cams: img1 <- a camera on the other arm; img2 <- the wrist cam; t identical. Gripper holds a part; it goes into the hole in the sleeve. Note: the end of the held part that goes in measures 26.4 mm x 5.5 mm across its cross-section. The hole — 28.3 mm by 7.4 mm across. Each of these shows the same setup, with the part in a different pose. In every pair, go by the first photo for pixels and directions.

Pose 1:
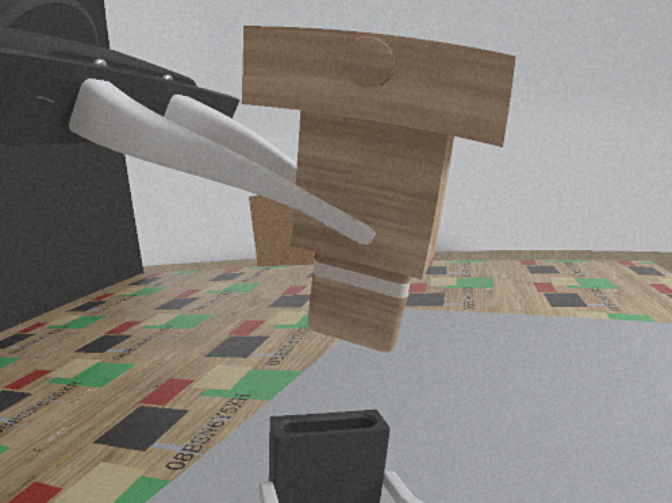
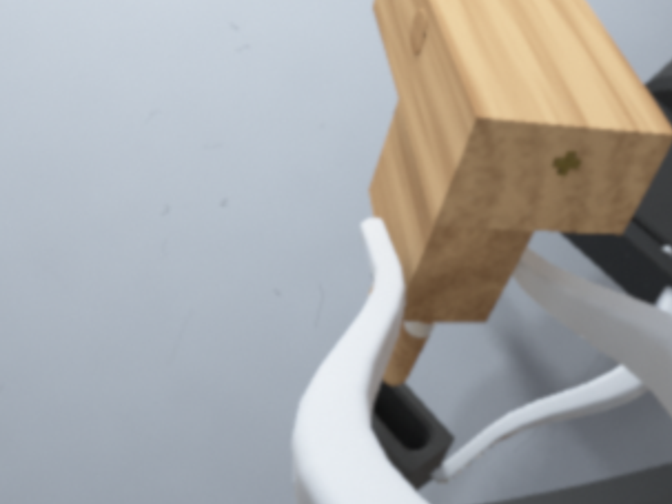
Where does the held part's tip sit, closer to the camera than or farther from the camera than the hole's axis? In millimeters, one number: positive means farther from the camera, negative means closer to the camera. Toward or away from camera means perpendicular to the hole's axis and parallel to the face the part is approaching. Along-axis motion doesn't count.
1.2
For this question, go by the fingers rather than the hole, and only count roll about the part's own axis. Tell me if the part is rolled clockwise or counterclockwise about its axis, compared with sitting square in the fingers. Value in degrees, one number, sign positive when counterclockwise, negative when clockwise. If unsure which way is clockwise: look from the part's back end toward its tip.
-2.0
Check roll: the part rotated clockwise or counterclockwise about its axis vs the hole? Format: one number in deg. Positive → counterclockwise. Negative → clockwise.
-33.1
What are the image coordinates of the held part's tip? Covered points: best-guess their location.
(350, 337)
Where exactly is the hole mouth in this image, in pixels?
(329, 423)
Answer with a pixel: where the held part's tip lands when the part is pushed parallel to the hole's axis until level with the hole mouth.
(344, 422)

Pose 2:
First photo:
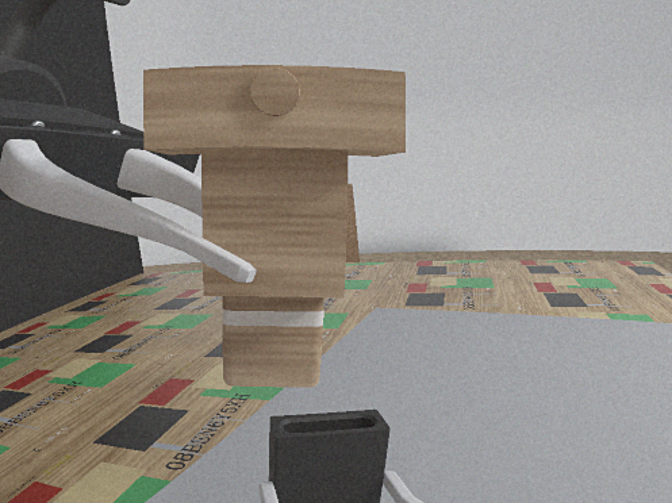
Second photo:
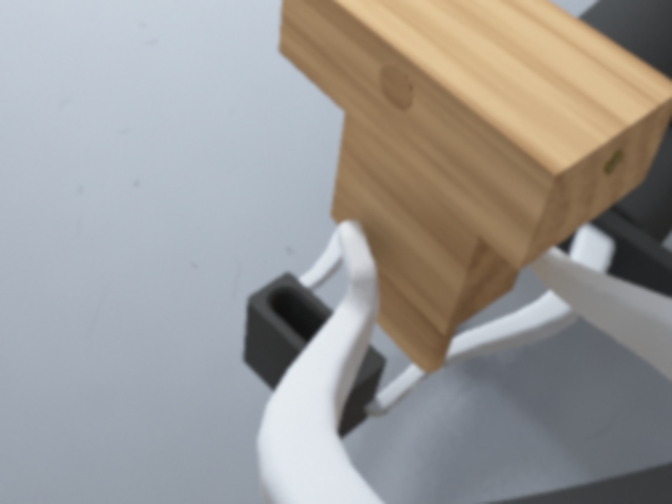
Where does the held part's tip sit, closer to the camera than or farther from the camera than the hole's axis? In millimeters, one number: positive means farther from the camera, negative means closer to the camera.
-8.3
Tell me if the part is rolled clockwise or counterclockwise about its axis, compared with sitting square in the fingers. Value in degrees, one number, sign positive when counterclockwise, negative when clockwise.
29.4
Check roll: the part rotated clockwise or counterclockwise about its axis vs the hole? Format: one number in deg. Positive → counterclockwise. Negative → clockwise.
-7.3
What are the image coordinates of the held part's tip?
(271, 383)
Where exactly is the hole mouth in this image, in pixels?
(329, 423)
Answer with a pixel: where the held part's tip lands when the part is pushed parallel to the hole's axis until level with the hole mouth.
(270, 434)

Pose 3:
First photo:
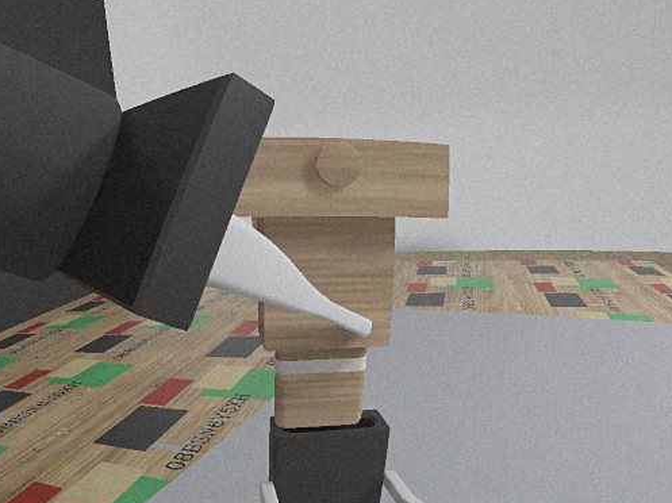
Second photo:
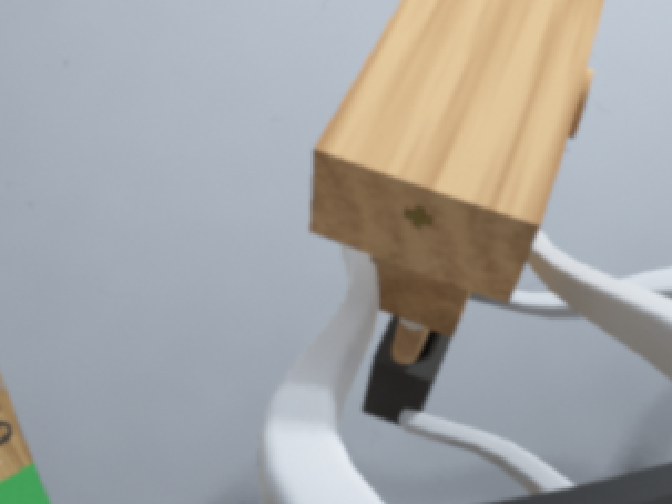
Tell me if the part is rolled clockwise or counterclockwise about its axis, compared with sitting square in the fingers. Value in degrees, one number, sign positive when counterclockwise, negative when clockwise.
-31.0
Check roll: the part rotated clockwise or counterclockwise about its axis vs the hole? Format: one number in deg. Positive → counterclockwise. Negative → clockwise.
-1.2
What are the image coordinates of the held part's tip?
(318, 422)
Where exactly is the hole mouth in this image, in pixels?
(329, 423)
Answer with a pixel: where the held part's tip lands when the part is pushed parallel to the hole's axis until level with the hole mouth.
(318, 422)

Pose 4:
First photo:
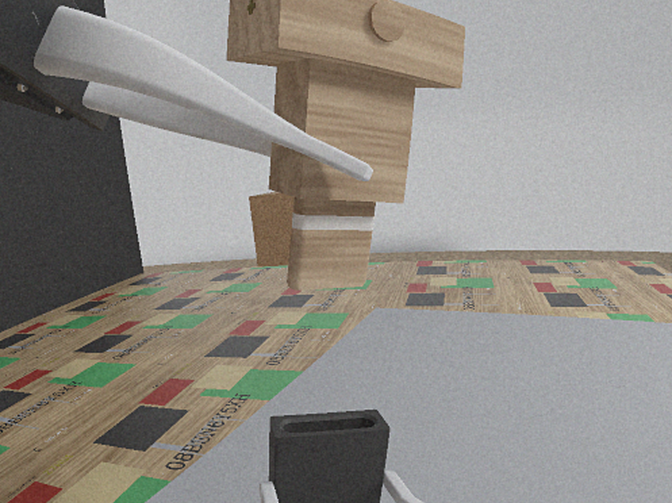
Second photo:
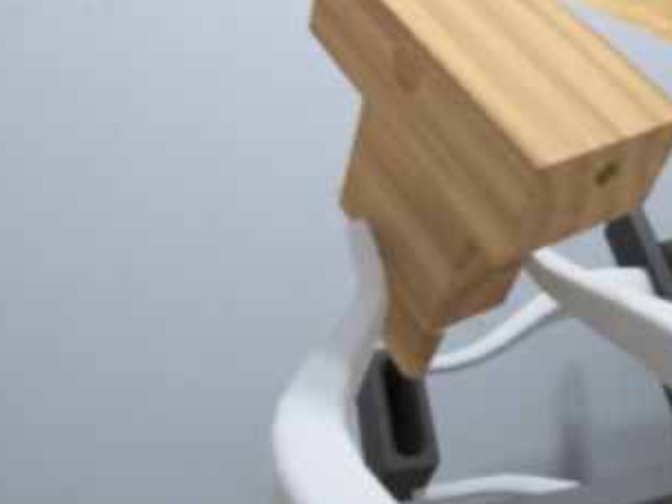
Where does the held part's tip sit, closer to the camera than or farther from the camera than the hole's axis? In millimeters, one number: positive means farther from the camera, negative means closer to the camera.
9.0
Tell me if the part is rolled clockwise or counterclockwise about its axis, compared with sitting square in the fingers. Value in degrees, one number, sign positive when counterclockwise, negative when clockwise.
19.5
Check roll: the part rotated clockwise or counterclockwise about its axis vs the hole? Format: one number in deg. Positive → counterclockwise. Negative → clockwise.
19.1
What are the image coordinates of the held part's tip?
(327, 285)
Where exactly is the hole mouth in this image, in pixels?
(329, 423)
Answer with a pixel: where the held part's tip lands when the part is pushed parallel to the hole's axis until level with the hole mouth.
(322, 409)
